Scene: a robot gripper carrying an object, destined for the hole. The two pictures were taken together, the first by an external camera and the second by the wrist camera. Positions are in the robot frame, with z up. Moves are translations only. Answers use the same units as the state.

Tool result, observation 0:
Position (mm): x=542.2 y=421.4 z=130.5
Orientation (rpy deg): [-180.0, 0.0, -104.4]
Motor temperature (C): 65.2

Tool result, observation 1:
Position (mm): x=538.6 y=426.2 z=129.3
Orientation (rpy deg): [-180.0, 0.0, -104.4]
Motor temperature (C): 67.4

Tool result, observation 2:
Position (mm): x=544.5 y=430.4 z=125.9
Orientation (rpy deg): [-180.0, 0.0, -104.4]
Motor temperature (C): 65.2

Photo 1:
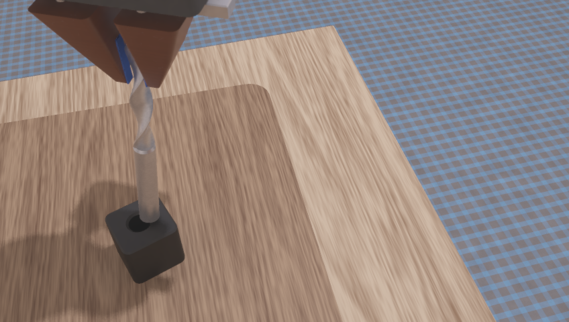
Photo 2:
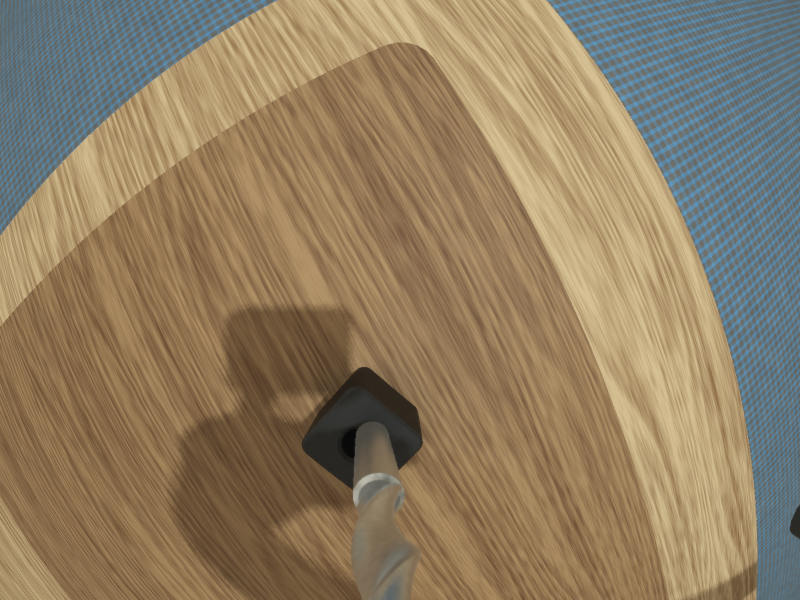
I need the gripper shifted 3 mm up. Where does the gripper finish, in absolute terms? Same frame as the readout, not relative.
x=544.5 y=430.4 z=128.9
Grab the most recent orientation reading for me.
[-180.0, 0.0, -104.4]
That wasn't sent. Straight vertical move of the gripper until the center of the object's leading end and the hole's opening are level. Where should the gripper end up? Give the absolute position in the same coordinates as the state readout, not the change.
x=544.5 y=430.4 z=125.0
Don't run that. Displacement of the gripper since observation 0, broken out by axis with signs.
x=2.3 y=9.0 z=-4.6
